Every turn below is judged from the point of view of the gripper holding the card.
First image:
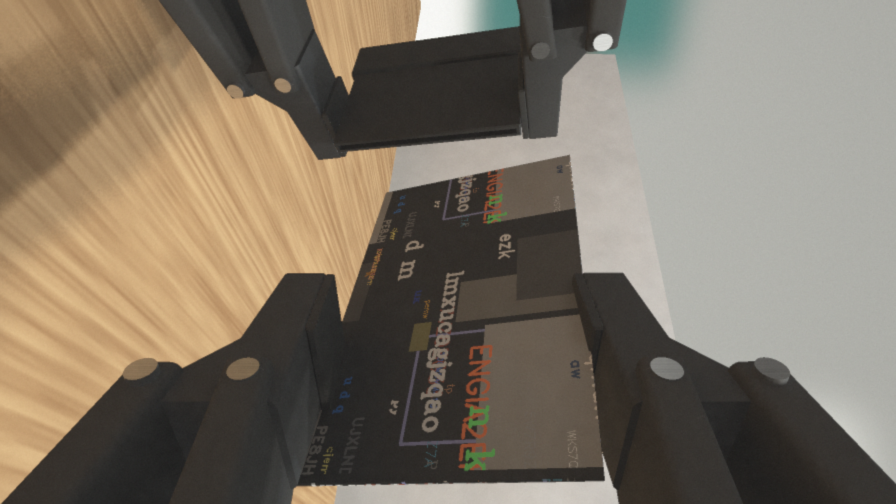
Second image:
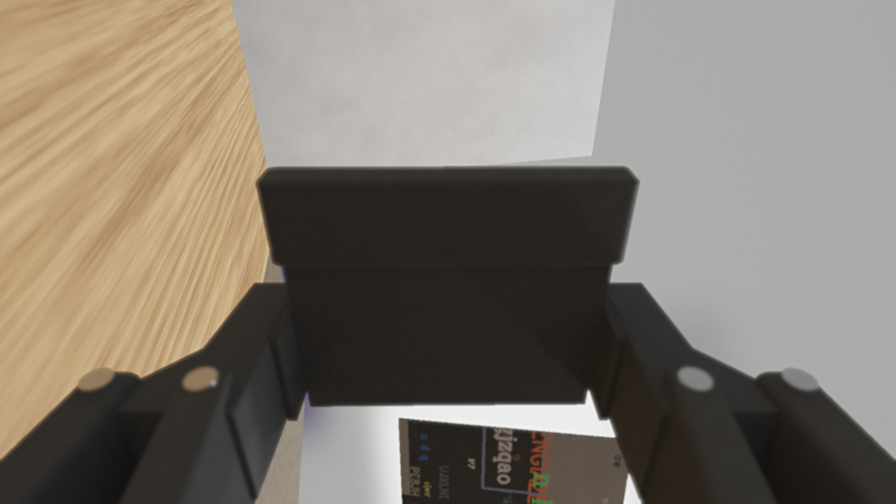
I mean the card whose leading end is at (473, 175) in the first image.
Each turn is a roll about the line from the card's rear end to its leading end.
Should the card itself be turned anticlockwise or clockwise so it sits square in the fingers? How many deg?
Clockwise, 18 degrees

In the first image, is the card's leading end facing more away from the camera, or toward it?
Away

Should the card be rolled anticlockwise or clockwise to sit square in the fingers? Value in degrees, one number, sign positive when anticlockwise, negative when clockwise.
-18
